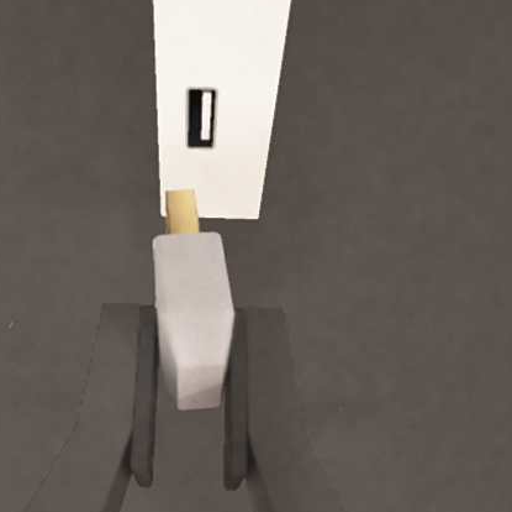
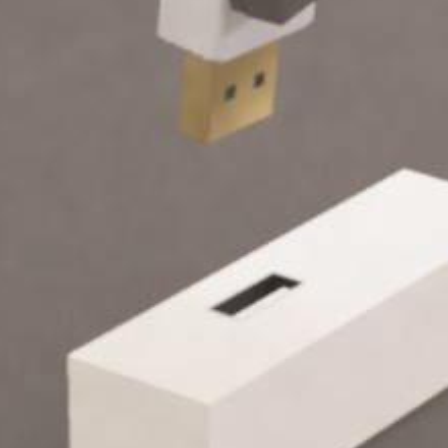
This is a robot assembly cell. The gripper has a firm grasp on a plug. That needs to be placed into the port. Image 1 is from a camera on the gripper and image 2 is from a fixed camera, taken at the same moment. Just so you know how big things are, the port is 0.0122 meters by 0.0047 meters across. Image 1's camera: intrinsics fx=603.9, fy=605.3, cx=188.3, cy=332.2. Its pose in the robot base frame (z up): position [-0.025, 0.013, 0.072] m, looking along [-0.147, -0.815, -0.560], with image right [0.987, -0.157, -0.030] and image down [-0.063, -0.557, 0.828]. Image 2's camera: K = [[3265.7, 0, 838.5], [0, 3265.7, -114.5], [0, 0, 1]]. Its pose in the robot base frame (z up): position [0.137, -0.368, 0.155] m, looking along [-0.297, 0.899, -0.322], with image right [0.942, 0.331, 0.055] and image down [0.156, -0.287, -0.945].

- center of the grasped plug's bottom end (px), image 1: (179,217)
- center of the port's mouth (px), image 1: (201,119)
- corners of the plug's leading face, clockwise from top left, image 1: (164,189), (194,187), (192,242), (166,244)
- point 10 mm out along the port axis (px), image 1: (200,157)
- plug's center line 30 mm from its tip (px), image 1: (198,376)
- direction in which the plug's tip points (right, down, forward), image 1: [-0.09, -0.81, 0.58]
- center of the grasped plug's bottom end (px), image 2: (224,123)
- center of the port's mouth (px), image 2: (256,296)
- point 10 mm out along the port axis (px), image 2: (256,219)
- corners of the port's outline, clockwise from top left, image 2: (208,309), (273,272), (304,282), (239,320)
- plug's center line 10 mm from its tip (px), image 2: (233,46)
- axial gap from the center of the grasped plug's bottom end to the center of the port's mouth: 22.3 mm
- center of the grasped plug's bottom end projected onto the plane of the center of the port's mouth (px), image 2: (225,295)
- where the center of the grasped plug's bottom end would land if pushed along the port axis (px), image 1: (184,128)
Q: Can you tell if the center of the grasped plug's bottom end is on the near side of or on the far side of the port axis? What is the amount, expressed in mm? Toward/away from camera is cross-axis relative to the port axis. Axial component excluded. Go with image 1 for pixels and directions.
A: far side, 2.1 mm
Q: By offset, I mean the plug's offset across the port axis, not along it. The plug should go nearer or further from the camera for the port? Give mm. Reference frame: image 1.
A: Nearer, 2.1 mm.
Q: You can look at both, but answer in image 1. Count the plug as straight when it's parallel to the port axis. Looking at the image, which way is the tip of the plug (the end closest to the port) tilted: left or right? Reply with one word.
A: left
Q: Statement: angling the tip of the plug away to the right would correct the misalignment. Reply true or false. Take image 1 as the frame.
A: true
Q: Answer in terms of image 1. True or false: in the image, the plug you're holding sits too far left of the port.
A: True
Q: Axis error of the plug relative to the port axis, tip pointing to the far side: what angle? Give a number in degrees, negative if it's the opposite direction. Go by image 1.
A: 1
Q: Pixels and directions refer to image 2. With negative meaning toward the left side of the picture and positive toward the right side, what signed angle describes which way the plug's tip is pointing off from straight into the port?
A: -6°
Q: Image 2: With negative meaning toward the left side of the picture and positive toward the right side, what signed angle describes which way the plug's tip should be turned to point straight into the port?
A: +6°
